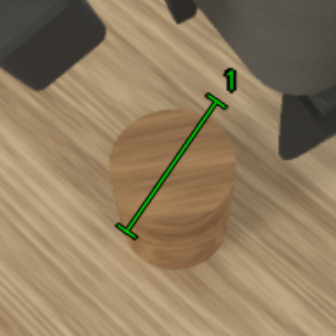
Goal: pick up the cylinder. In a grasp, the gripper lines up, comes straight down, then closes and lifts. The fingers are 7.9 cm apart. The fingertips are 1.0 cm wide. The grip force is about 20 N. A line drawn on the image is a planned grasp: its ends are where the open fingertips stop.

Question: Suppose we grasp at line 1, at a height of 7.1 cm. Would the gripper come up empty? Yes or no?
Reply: Yes
